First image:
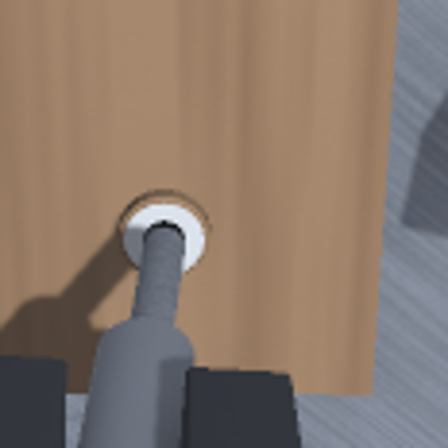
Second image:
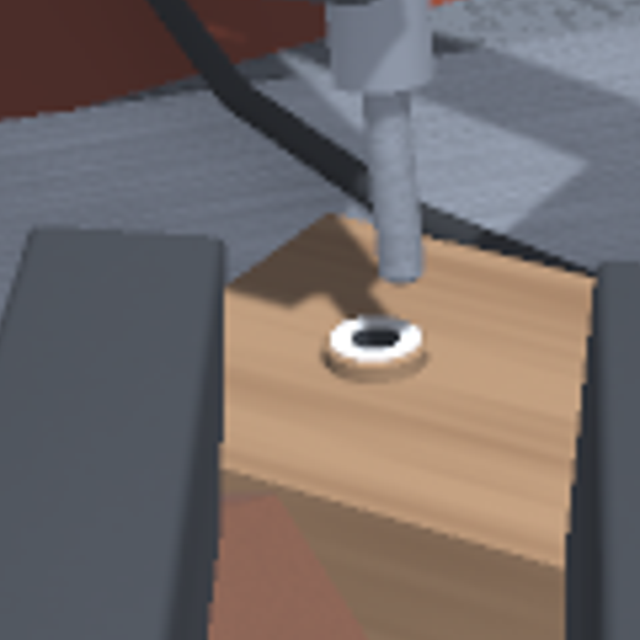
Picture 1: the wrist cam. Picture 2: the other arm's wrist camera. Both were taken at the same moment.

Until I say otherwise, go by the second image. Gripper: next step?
Tilt the held banana plug's tail end 4 deg right and 8 deg closer to the camera, pivoting on its tip. Move the held banana plug 2.5 mm left and 1.9 mm farther from the camera. Then guide it straight in.
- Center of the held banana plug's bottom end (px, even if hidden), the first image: [165, 242]
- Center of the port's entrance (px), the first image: [164, 239]
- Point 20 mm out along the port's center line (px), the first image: [161, 340]
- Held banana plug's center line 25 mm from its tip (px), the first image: [137, 408]
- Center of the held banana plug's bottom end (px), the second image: [402, 279]
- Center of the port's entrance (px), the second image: [375, 338]
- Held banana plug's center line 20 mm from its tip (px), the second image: [381, 56]
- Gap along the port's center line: 6.7 mm
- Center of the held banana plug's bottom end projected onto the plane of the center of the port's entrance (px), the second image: [404, 347]
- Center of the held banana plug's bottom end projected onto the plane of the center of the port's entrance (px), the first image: [166, 211]

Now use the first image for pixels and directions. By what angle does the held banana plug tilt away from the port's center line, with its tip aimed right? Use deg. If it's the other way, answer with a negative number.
4

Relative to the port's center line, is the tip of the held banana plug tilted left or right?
Right
